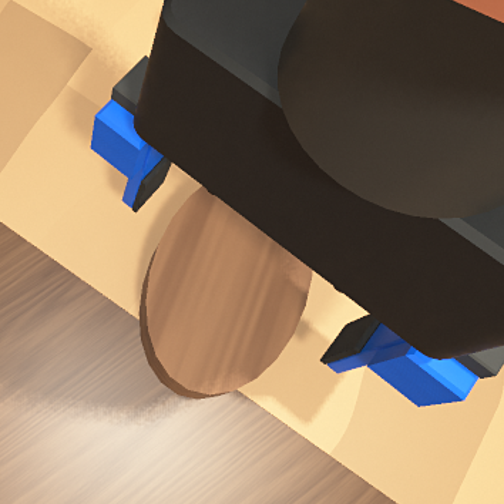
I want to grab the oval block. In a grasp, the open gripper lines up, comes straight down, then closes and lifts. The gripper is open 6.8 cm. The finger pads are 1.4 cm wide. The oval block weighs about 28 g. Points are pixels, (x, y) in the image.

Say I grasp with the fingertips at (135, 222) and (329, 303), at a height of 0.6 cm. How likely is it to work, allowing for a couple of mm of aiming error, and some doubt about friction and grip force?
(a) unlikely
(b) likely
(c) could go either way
b
